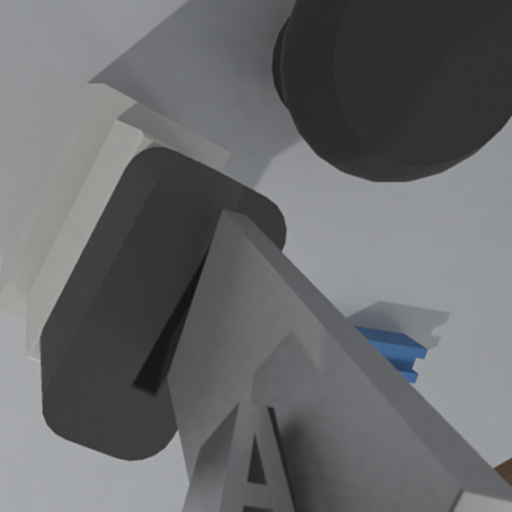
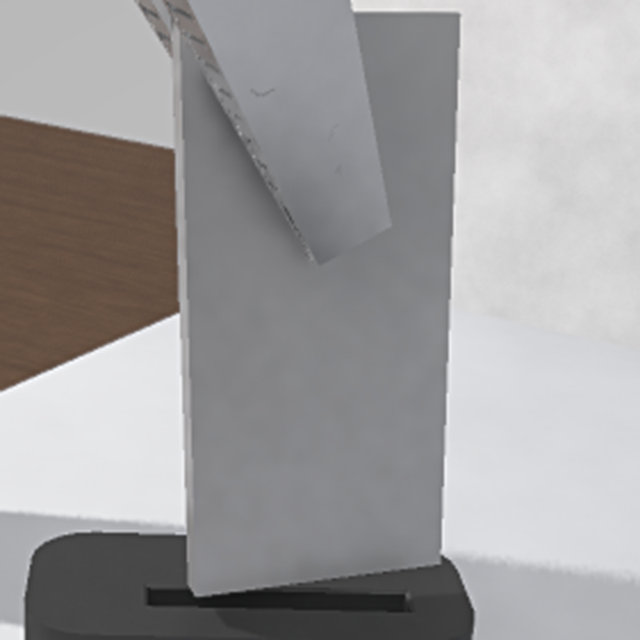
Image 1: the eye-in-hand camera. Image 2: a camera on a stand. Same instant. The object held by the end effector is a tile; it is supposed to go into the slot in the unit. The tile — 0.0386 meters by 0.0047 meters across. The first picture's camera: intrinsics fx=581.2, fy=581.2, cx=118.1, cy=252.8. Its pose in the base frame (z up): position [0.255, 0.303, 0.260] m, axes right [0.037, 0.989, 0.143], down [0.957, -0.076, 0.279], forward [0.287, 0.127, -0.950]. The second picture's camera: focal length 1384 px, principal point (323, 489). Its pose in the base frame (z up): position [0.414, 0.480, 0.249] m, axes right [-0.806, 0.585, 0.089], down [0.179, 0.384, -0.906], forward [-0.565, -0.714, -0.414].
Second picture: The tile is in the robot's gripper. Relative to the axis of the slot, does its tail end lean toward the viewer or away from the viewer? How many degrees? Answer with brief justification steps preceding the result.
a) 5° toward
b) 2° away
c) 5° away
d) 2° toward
If it were straight, the tile would be seen about 62° from end-on
It's seen about 67° from end-on
Its tail end leans 67 - 62 = 5° away from the viewer, so its tip points toward the viewer
Answer: c

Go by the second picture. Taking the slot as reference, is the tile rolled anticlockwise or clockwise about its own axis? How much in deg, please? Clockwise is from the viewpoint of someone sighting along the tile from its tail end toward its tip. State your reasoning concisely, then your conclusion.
Across its tip, its midline runs from (191, 591) to (434, 559)
Matched to the slot, that would run from (188, 580) to (442, 570)
So it's rolled about 13° anticlockwise
Answer: 13° anticlockwise

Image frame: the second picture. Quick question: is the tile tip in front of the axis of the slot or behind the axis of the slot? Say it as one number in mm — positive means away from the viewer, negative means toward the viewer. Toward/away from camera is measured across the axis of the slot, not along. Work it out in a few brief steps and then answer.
The second picture: tip at (316, 575), slot at (279, 597)
The first picture: tip at (204, 299), slot at (188, 314)
Let g be the gap along the axis, d the offset away from the second picture's camera, and s the offset to the right in the second picture
s ≈ 5.2 mm
In the second picture it looks 3.8 mm out along the axis: 0.87 g + 0.49 d - 0.01 s = 3.8
In the first picture it looks -0.7 mm out along the axis: 0.45 g - 0.83 d - 0.32 s = -0.7
Solving: g = 3.9 mm, d = 0.9 mm
Answer: 0.9
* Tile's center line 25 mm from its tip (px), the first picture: (229, 356)
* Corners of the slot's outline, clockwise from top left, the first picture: (222, 227), (245, 239), (156, 395), (133, 385)
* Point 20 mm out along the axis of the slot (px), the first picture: (216, 355)
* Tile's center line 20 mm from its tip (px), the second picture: (317, 448)
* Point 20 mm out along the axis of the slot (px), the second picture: (290, 477)
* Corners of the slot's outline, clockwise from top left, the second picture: (147, 584), (405, 591), (412, 610), (147, 604)
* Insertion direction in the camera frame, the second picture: [-0.09, 0.91, 0.41]
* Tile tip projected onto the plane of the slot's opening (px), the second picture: (314, 598)
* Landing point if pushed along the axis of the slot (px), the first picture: (199, 292)

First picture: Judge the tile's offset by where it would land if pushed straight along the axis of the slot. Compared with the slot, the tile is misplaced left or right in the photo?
Right

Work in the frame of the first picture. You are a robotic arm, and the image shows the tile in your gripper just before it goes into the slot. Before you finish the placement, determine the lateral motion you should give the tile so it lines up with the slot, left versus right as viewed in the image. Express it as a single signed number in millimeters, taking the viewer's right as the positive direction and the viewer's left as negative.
-2.3 mm
